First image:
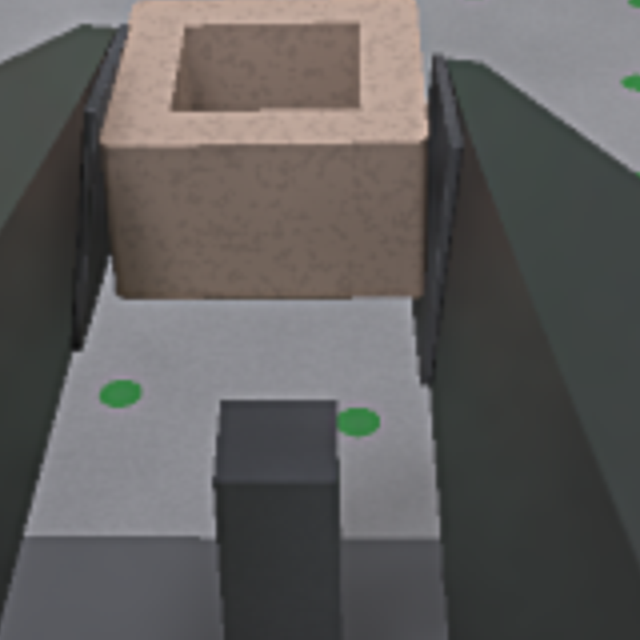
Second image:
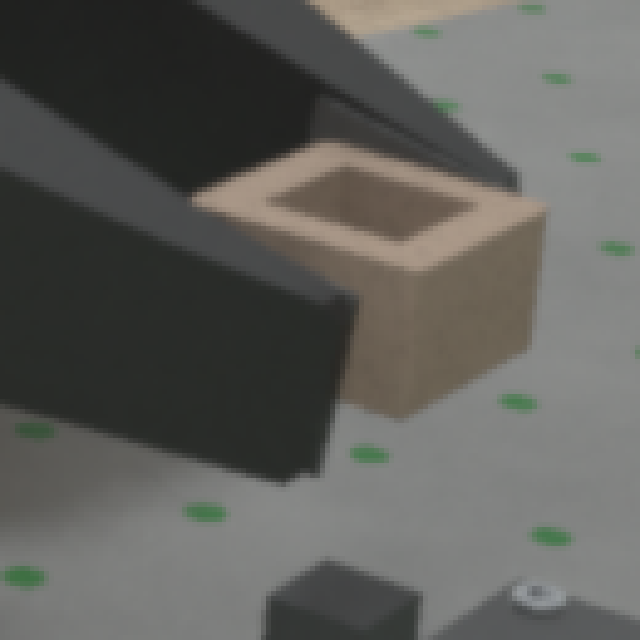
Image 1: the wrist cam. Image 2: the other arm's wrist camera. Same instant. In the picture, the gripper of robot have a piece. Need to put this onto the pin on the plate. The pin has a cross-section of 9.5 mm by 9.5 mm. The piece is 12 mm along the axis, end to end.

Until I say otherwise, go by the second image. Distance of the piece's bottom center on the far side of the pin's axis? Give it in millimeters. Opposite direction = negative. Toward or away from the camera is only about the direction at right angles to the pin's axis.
-0.2
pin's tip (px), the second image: (345, 593)
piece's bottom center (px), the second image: (356, 349)
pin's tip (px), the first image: (276, 439)
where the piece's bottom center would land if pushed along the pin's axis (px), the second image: (330, 593)
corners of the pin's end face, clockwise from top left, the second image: (266, 595), (326, 558), (423, 592), (364, 630)
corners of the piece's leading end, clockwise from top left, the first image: (145, 141), (415, 138), (428, 301), (113, 303)
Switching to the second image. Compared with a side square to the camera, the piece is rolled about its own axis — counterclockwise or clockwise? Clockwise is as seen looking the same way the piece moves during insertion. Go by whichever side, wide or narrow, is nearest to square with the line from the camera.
clockwise
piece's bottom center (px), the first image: (275, 214)
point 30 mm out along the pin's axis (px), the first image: (259, 106)
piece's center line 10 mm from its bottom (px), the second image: (369, 230)
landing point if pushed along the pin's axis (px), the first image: (286, 448)
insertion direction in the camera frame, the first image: [0.05, 0.89, 0.46]
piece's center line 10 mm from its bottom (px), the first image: (269, 93)
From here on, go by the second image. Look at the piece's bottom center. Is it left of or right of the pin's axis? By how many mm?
left, 1.2 mm
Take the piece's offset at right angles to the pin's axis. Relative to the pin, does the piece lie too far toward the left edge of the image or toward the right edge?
It lies too far toward the left edge.
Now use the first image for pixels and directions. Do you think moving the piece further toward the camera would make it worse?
Yes
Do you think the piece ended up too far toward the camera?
Yes
